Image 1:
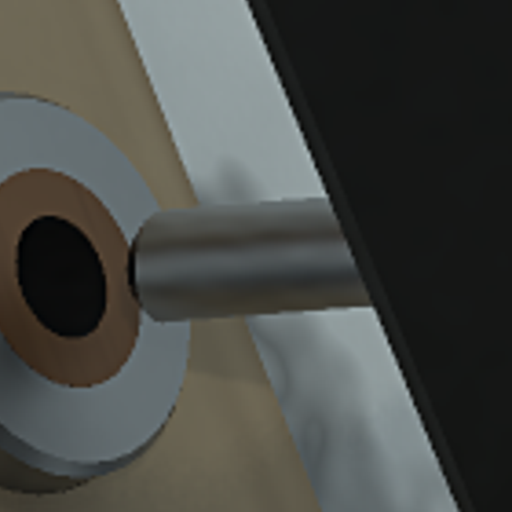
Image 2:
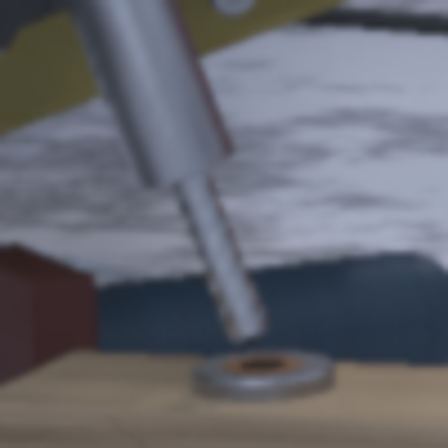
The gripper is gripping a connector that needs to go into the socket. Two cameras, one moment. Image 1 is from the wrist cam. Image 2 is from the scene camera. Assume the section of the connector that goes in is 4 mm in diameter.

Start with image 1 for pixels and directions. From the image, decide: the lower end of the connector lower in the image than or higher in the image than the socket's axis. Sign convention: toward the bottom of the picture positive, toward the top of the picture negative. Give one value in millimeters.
0.8
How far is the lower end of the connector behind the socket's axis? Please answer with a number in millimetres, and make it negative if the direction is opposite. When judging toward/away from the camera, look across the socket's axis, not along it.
0.5
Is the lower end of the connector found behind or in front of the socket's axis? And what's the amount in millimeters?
behind, 0.5 mm
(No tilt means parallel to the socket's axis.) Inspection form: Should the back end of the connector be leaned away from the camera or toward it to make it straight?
The back end should be leaned 7.7° toward the camera.
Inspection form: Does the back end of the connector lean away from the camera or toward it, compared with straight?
The back end leans 7.7° away from the camera.
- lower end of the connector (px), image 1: (145,267)
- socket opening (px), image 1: (61,277)
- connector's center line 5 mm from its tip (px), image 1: (281,256)
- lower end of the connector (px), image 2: (251,337)
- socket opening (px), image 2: (262,365)
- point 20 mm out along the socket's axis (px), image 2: (255,166)
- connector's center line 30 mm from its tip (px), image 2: (142,55)
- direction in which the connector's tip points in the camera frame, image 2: [0.33, 0.92, 0.22]
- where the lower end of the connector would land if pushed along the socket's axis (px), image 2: (252,366)
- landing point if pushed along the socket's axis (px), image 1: (78,294)
